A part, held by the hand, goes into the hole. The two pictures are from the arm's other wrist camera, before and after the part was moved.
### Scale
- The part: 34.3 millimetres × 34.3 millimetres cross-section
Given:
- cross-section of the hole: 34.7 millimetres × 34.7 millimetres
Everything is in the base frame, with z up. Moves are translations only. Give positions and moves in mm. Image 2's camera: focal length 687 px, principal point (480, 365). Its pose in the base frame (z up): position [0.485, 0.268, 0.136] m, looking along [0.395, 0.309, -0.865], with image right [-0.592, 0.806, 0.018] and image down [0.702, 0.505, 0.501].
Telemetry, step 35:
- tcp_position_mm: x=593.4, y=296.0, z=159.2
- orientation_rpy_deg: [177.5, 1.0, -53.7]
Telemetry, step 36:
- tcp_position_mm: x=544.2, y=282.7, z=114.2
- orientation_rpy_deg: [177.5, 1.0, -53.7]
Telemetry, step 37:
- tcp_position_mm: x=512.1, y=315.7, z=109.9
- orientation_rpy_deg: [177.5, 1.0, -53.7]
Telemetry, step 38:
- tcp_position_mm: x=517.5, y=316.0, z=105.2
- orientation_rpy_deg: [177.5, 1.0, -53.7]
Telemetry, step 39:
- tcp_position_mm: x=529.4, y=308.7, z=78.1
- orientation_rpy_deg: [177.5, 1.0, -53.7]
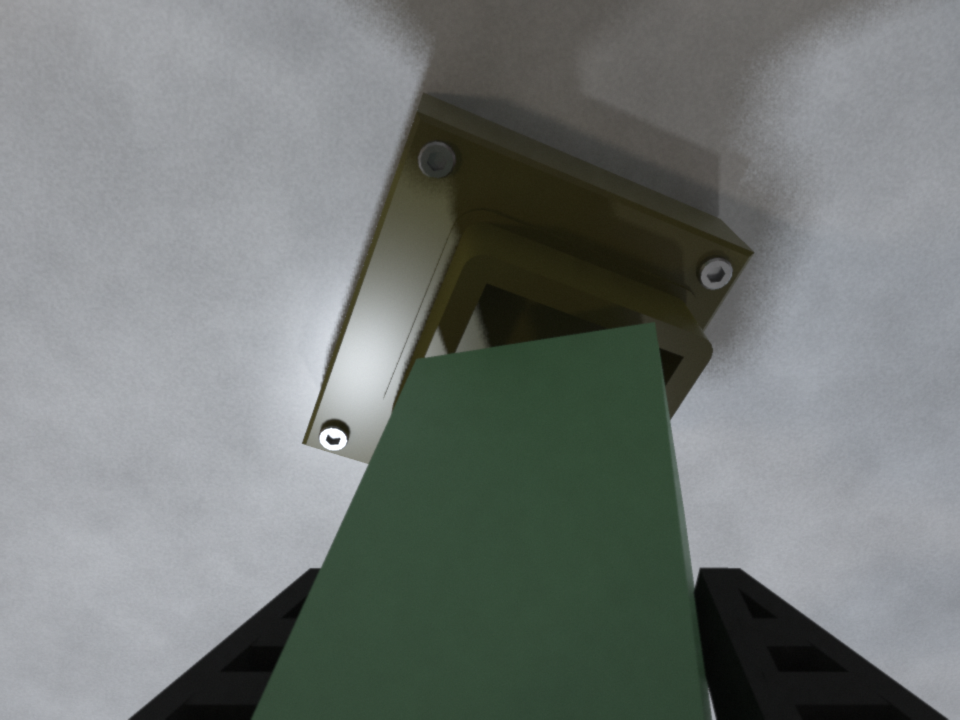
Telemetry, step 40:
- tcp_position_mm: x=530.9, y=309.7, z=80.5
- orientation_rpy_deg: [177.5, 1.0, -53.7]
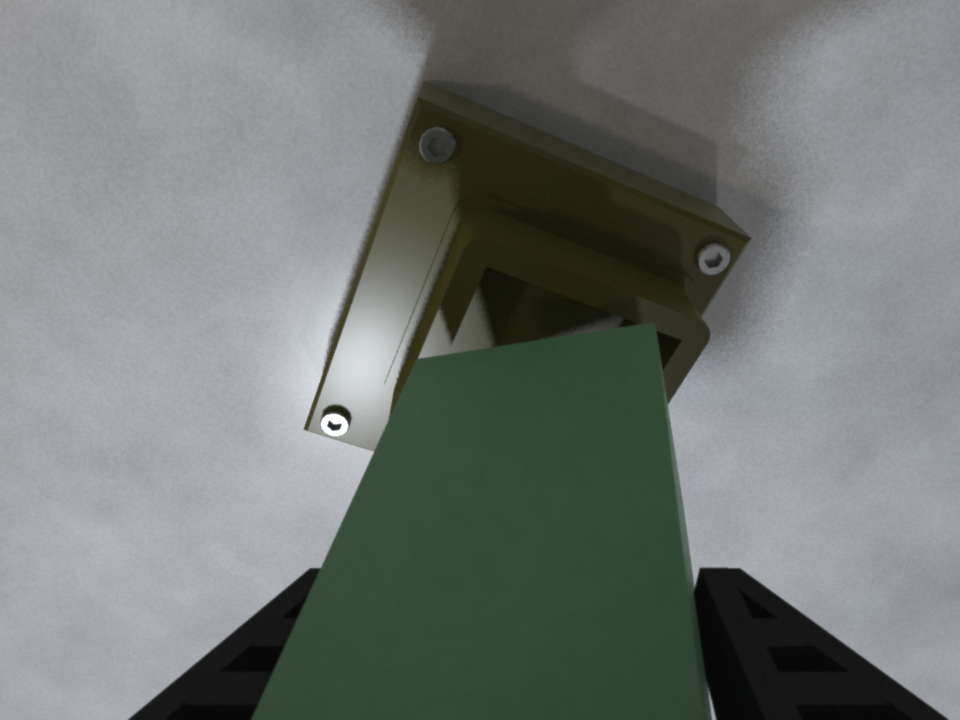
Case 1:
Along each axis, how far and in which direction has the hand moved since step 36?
x=-13.3, y=27.0, z=-33.7

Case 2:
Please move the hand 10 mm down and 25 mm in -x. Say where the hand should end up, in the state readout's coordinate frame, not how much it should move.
x=505.9, y=309.7, z=70.5

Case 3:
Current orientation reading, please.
[177.5, 1.0, -53.7]
